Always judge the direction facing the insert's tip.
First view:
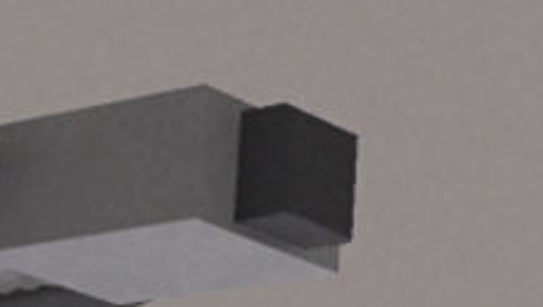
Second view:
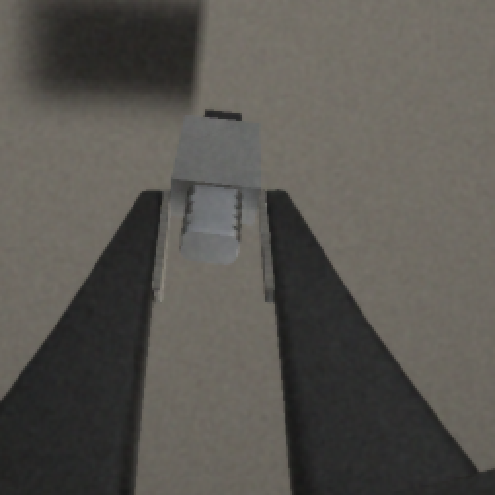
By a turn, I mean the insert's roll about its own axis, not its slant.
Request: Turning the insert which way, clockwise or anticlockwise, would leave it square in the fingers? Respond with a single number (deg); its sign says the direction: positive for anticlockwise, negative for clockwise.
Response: -6
